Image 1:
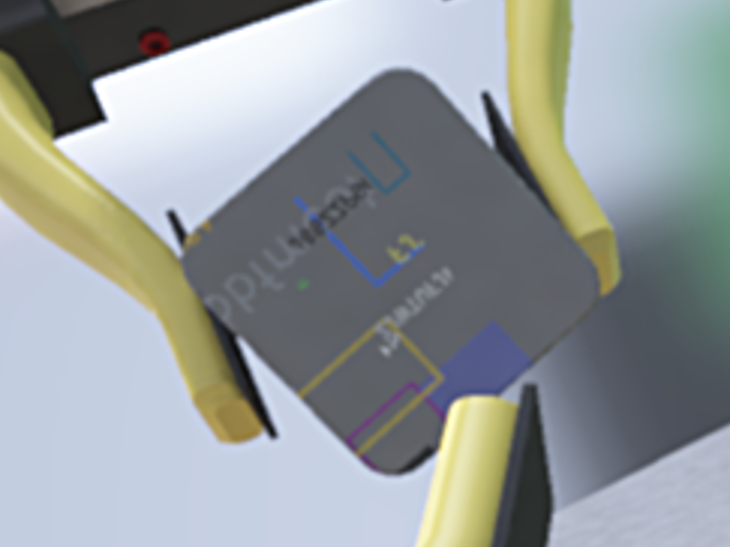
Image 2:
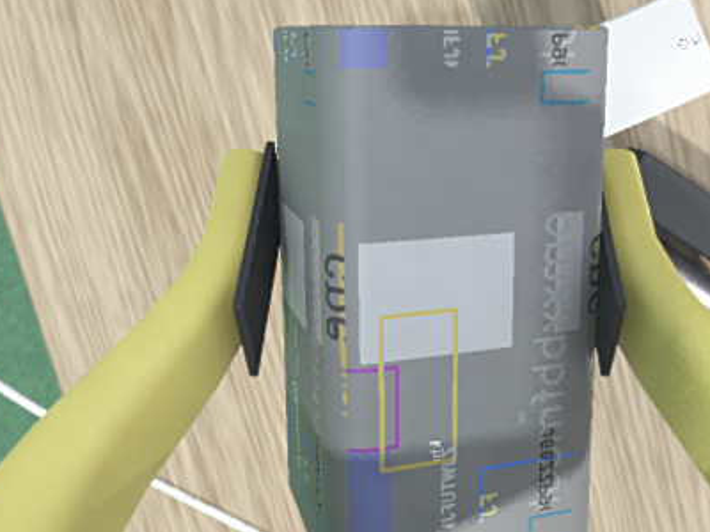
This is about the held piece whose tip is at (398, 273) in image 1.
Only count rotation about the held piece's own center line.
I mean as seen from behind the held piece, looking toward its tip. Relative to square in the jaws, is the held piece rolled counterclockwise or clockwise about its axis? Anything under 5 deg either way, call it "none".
clockwise

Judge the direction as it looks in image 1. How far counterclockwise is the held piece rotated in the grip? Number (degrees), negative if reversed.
19

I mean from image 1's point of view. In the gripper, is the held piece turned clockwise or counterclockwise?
counterclockwise

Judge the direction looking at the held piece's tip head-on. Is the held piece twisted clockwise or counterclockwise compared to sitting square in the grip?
counterclockwise
